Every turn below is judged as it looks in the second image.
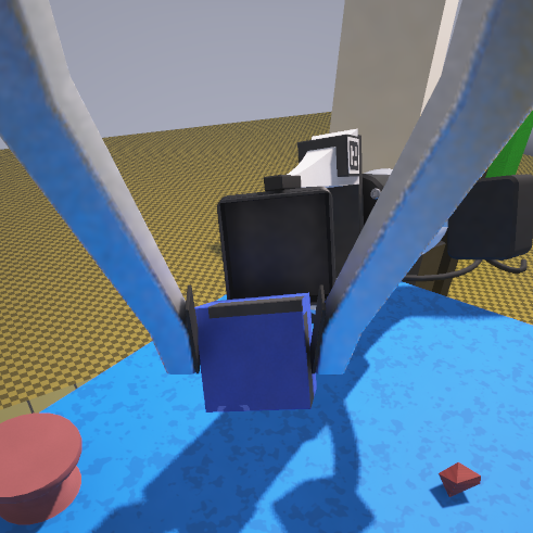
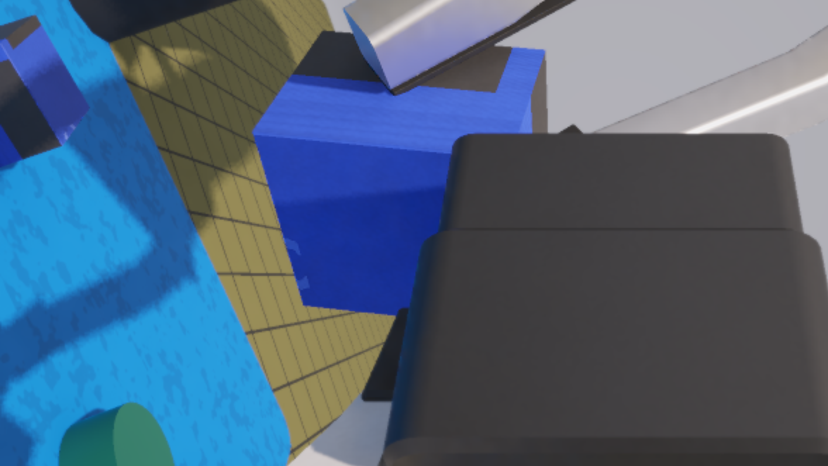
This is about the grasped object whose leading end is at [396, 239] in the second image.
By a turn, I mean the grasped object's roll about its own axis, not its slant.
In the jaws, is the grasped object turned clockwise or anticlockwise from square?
Clockwise
